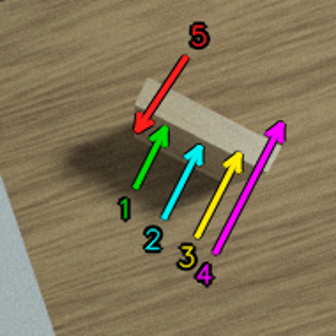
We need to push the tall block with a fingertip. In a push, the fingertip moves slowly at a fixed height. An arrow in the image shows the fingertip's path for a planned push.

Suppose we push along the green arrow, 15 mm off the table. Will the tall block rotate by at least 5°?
Yes
